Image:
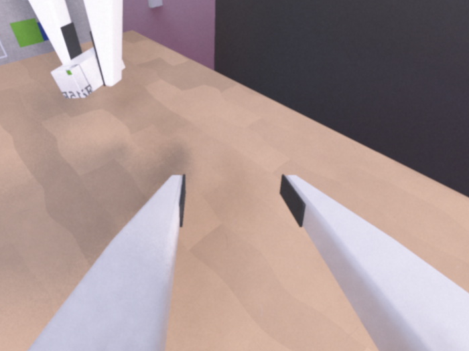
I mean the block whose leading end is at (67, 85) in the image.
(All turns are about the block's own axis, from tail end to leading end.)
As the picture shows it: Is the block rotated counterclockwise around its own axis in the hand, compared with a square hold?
Yes
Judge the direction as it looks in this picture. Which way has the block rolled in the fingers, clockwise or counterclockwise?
Counterclockwise
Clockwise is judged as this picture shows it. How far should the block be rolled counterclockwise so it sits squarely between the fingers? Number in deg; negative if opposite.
-14
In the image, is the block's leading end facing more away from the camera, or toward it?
Toward
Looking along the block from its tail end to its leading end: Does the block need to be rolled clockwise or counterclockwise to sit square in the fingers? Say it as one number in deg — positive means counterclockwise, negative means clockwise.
+14
